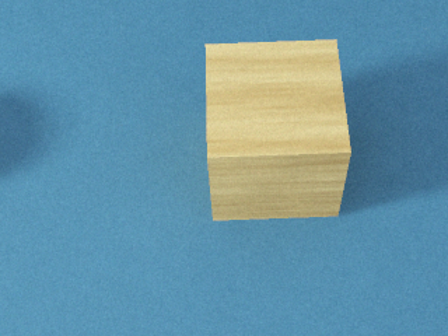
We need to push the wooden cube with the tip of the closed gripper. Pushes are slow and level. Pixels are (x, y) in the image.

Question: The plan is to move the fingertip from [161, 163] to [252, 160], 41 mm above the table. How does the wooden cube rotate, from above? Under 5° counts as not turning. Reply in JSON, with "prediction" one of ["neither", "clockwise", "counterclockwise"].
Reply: {"prediction": "counterclockwise"}
